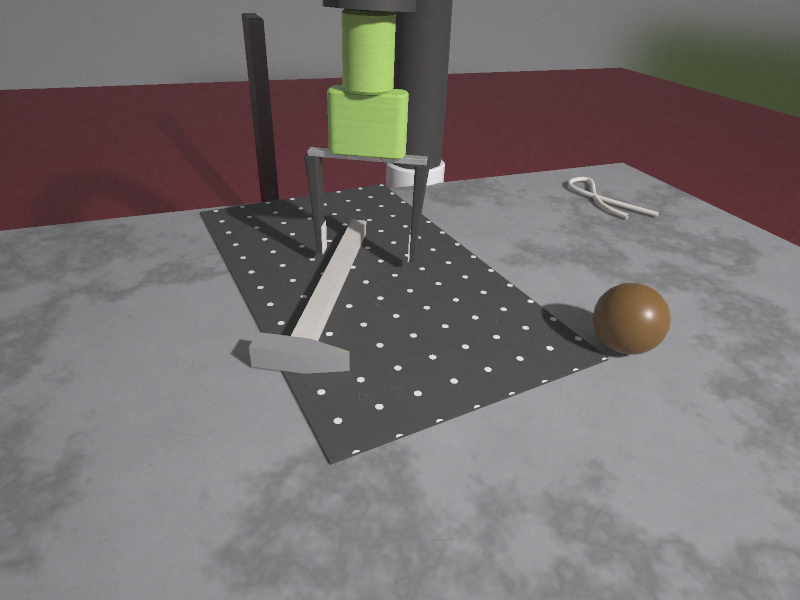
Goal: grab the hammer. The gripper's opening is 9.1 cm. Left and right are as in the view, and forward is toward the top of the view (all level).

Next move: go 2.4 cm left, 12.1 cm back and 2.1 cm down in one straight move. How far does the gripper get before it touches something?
About 8.6 cm
